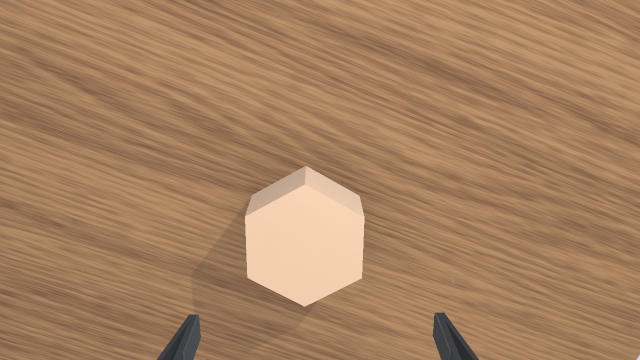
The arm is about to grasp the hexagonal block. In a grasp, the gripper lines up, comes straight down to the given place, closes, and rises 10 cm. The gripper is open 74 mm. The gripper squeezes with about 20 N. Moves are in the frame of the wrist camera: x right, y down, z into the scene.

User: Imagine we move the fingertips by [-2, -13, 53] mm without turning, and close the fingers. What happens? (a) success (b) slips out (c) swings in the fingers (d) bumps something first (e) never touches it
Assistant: a

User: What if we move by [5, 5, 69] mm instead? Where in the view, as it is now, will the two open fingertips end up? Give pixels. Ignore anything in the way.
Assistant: [247, 294] and [411, 293]

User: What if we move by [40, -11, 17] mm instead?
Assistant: [326, 281] and [537, 280]

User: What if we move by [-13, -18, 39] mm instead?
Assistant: [191, 252] and [379, 251]

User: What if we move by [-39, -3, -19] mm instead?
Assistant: [44, 333] and [308, 331]
